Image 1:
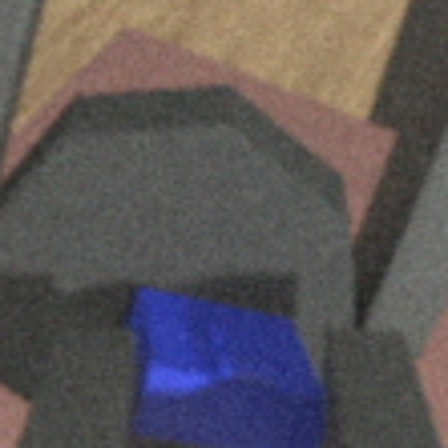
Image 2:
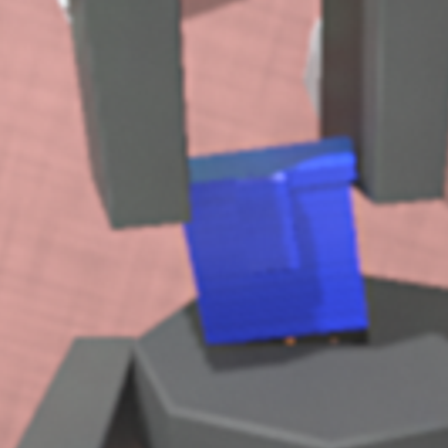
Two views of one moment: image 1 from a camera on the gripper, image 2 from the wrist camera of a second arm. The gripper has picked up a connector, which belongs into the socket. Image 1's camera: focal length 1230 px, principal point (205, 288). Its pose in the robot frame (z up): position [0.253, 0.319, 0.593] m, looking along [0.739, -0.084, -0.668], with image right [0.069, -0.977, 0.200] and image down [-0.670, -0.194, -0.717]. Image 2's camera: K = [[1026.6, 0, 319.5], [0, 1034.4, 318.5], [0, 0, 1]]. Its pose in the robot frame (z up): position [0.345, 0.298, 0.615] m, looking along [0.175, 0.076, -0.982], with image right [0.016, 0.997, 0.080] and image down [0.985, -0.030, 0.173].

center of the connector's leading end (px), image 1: (206, 331)
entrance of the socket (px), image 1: (199, 335)
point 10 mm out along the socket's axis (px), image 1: (197, 375)
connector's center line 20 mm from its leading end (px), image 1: (229, 405)
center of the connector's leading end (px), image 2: (287, 320)
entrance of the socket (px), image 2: (290, 330)
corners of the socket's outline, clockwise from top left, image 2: (216, 317), (367, 318), (368, 345), (209, 343)
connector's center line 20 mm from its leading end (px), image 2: (264, 181)
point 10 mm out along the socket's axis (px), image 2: (289, 262)
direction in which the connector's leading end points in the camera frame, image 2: [0.13, 0.86, 0.50]
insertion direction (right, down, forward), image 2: [0.00, 0.92, 0.40]
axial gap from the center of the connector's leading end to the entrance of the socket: 0.3 cm
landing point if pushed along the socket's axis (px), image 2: (287, 338)
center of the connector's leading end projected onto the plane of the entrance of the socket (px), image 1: (206, 320)
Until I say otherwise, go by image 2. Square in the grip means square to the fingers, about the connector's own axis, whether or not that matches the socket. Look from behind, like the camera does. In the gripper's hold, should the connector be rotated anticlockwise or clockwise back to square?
It should be rotated anticlockwise by 17 degrees.
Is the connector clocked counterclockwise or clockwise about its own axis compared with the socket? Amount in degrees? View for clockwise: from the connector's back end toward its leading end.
counterclockwise, 1°
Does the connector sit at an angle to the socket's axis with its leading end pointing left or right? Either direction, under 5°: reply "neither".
right
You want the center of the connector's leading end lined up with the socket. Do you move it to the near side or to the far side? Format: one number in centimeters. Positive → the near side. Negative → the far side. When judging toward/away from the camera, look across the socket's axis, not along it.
-0.3
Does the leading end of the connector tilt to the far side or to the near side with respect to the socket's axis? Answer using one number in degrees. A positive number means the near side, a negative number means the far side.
-6
